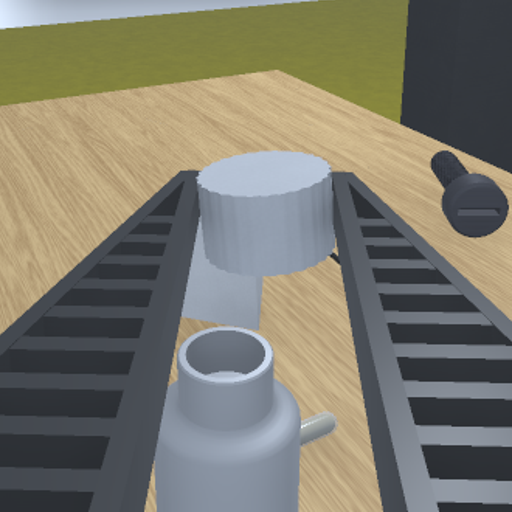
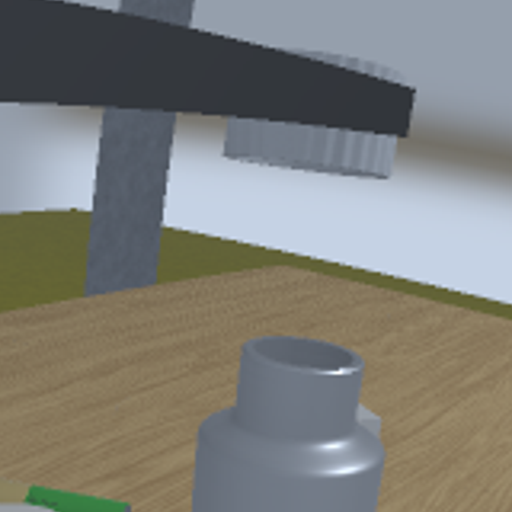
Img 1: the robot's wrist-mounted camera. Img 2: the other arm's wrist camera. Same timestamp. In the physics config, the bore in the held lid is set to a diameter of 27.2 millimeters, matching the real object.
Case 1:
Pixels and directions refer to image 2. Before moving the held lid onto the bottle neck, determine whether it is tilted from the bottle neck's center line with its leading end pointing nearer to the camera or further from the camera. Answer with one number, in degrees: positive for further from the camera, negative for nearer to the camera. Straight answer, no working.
-6
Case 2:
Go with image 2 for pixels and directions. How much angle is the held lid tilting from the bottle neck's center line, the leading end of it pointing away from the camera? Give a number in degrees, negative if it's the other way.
-6
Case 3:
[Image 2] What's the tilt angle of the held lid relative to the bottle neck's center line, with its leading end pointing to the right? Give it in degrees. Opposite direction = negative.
1
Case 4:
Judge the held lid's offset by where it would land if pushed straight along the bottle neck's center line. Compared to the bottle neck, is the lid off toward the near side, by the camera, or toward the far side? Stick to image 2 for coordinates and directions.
Toward the near side, 16.9 mm.
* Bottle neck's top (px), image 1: (225, 352)
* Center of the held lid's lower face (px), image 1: (269, 246)
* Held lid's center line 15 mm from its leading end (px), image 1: (264, 186)
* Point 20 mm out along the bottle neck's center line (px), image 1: (224, 288)
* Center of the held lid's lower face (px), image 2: (306, 166)
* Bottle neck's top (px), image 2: (303, 352)
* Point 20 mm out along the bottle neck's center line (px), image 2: (317, 259)
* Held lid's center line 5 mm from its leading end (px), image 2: (310, 139)
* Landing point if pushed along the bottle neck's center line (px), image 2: (277, 371)
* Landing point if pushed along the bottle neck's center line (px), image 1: (268, 385)
